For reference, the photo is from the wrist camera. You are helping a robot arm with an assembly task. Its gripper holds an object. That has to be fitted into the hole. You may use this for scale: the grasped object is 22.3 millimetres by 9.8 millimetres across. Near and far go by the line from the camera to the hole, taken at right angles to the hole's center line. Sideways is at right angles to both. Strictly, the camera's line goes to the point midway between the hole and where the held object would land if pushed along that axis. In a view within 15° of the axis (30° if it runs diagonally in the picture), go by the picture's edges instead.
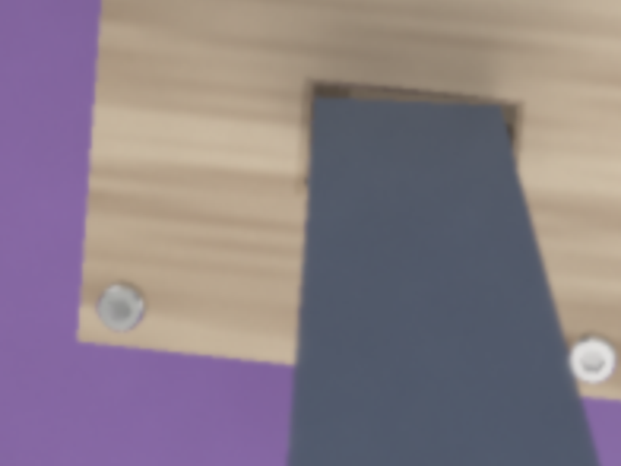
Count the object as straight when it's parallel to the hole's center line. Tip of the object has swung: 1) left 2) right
1
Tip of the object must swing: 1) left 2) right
2
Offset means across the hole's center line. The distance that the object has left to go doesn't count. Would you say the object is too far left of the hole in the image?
Yes
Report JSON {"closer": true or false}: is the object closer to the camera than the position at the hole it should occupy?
{"closer": true}
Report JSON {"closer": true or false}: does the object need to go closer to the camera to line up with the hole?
{"closer": false}
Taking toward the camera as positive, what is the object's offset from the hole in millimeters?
2 mm
